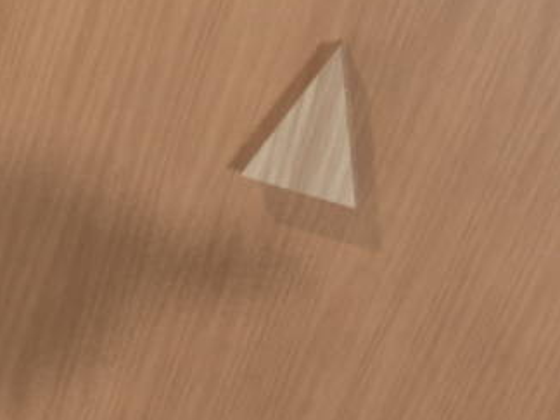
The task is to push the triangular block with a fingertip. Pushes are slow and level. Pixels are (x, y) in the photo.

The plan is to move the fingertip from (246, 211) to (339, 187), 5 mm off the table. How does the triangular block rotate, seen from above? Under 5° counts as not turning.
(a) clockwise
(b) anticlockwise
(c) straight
b

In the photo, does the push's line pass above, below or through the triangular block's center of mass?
Below it

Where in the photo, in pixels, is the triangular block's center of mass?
(315, 138)

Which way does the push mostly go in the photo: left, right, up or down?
right
